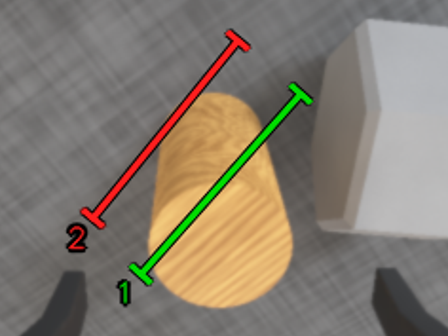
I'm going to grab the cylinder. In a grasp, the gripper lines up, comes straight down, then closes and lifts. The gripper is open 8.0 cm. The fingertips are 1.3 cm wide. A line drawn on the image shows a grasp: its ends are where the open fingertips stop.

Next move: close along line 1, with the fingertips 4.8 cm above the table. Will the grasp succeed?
Yes
